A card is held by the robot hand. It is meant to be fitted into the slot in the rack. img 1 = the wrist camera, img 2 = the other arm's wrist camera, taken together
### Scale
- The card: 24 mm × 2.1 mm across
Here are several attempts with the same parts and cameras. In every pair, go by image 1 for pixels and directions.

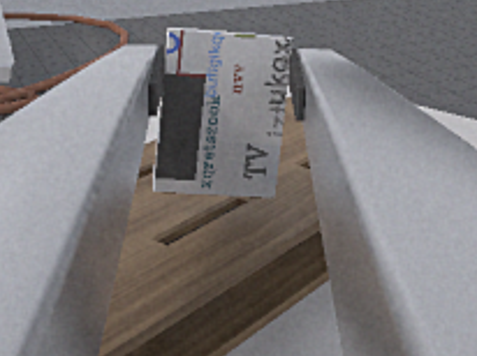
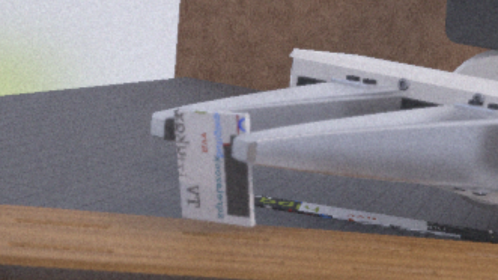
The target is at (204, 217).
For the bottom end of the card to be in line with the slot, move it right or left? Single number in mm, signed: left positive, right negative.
+1.7

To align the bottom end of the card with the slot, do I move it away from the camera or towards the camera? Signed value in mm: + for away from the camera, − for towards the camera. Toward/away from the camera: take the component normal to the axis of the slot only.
-2.0
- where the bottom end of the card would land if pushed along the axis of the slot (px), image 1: (213, 212)

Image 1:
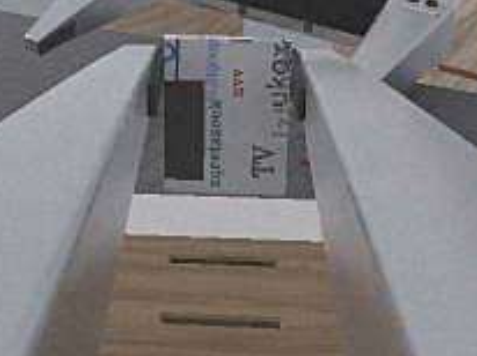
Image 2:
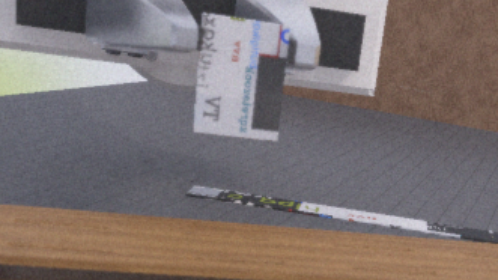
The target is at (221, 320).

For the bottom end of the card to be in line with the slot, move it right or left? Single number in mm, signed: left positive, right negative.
0.0

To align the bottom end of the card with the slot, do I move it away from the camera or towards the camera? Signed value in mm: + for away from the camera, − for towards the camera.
0.0
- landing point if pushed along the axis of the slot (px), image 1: (221, 320)

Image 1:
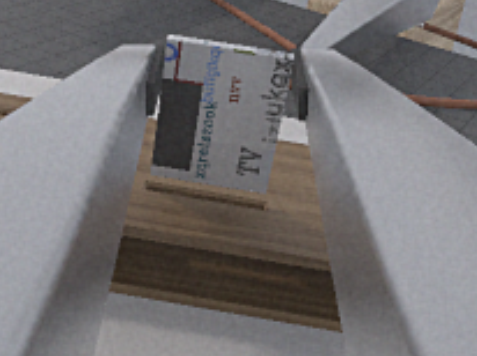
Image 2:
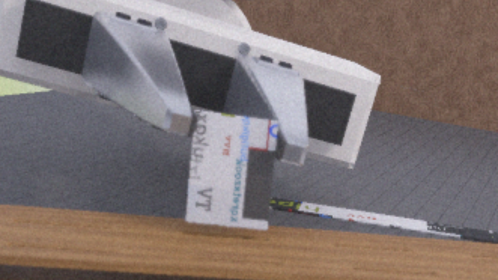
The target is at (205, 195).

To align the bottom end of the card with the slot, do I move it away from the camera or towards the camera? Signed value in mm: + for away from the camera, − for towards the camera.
-0.1
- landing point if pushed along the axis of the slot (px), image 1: (205, 195)

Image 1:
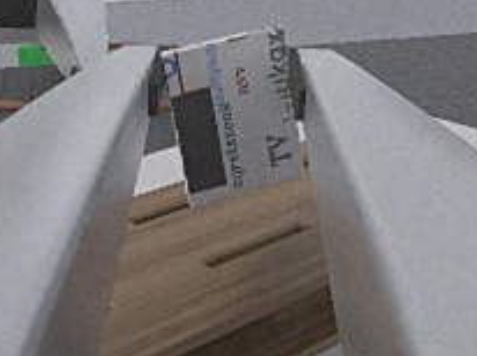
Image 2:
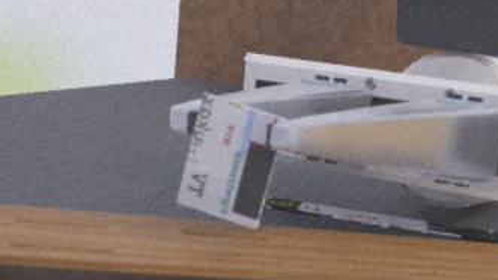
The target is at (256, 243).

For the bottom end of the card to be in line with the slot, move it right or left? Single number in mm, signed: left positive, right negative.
-1.6

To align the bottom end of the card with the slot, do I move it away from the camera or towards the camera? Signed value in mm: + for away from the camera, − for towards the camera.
-8.3
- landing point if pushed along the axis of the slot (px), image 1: (248, 224)

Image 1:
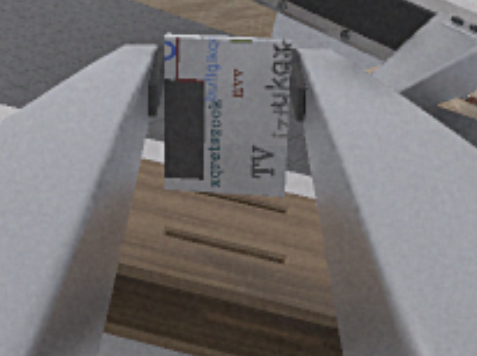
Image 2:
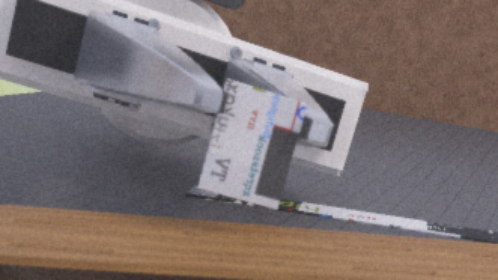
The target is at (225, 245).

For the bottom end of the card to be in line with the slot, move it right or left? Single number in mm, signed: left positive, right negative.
-2.5
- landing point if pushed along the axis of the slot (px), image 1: (212, 242)

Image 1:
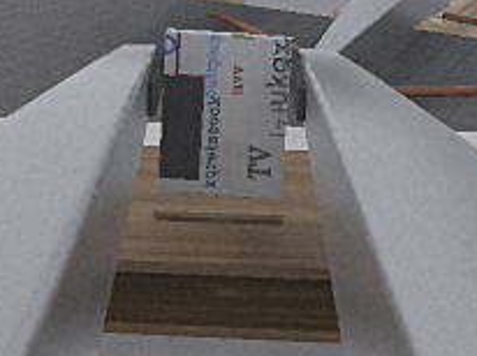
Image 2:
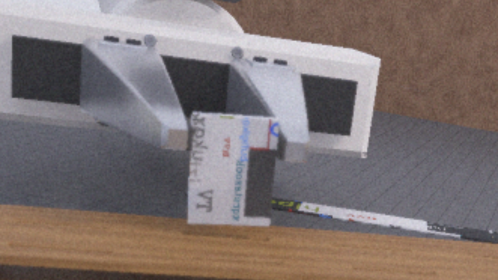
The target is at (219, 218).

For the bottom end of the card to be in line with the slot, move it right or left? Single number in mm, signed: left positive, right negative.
-0.1

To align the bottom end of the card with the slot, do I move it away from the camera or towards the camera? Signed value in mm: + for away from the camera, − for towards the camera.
-2.0
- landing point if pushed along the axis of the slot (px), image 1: (218, 213)
